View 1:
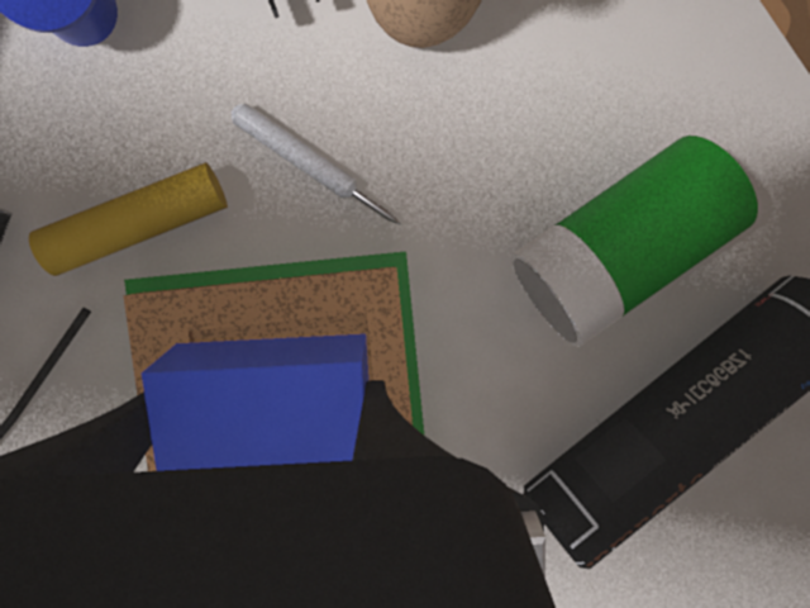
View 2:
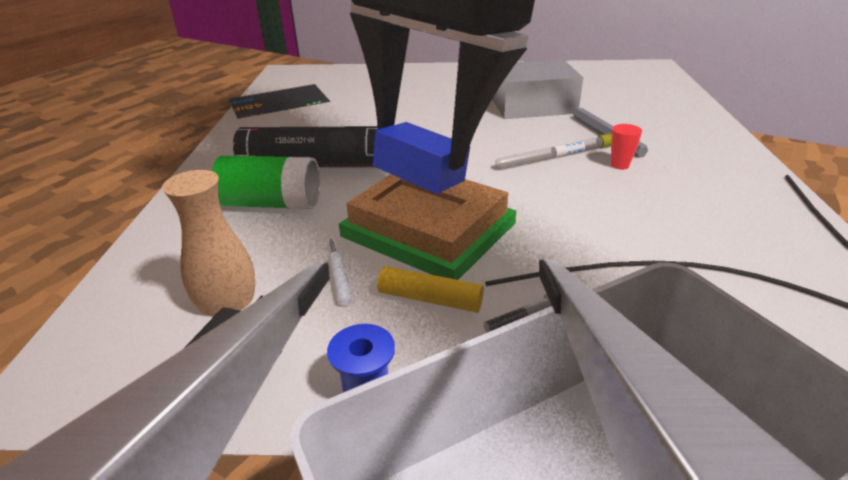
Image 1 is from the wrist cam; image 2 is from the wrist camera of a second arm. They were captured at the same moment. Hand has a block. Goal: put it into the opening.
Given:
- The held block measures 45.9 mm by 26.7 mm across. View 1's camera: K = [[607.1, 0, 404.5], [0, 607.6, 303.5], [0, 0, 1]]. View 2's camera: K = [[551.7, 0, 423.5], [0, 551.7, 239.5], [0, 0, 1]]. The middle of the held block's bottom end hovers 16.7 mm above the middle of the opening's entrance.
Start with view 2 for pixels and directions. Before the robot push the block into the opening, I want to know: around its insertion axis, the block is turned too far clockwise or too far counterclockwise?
Too far clockwise

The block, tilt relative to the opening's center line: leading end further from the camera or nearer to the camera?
nearer

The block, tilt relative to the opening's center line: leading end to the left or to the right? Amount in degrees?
left, 8°

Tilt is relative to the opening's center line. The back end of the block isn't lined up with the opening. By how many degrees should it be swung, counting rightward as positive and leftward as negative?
-8°
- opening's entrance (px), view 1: (284, 374)
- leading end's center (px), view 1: (276, 390)
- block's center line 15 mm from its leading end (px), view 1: (264, 414)
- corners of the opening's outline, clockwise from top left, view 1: (188, 331), (366, 312), (377, 415), (201, 436)
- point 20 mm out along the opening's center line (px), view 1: (274, 390)
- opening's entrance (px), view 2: (418, 199)
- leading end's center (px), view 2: (418, 173)
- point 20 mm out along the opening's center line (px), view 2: (417, 169)
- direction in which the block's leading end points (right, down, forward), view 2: [-0.12, 0.86, 0.50]
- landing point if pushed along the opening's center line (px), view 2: (419, 199)
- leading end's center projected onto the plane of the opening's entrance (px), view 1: (284, 376)
